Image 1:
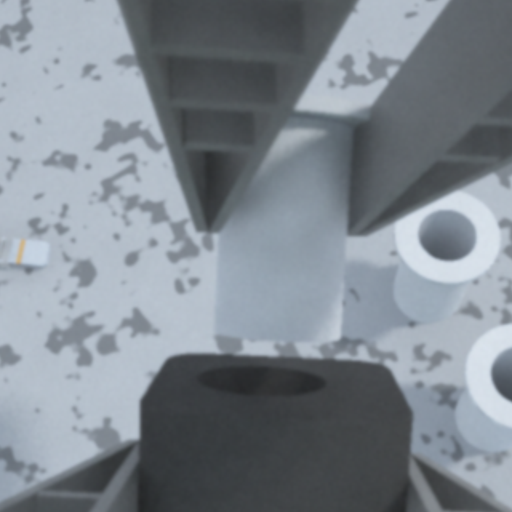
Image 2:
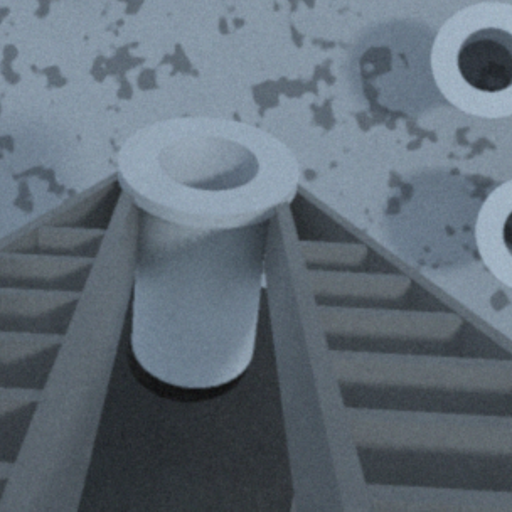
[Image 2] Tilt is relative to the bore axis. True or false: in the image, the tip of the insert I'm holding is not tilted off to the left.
False
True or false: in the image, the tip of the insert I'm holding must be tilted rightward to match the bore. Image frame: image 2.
True
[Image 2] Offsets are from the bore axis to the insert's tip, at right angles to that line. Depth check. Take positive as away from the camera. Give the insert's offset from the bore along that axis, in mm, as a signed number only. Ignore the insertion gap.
-5.2
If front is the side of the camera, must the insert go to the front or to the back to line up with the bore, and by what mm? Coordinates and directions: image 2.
To the back, 5.2 mm.
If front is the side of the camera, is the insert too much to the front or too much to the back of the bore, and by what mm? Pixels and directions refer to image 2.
Too much to the front, 5.2 mm.
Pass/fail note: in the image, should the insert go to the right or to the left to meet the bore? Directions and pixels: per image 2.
To the left
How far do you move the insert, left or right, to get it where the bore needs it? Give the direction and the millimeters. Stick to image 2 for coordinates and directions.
0.6 mm left
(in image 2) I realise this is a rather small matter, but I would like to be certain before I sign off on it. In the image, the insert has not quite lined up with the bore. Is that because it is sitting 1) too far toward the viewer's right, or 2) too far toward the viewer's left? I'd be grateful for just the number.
1
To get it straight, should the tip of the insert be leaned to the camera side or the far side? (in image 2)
Lean it 4° to the far side.
